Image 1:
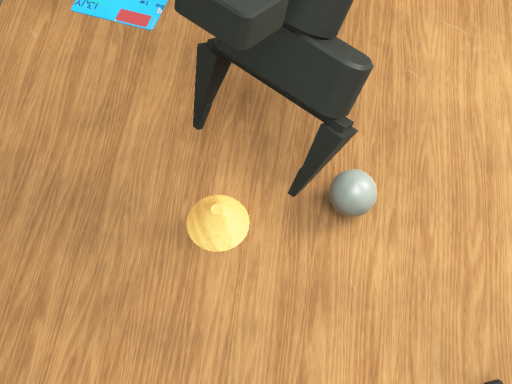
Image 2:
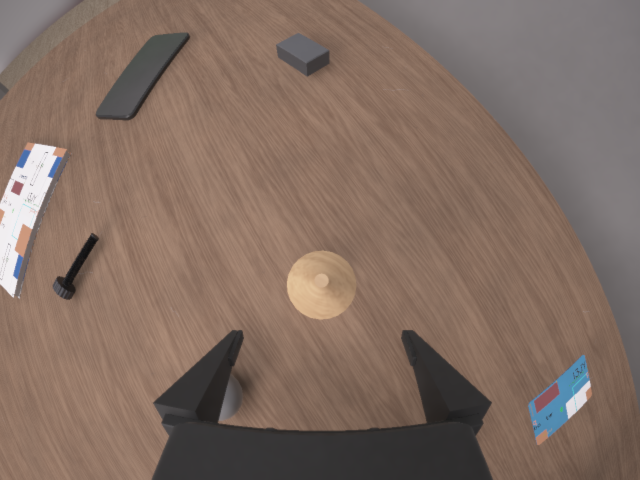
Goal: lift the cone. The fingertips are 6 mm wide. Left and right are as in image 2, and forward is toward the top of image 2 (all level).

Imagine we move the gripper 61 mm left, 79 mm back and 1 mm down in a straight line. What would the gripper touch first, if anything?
Nothing
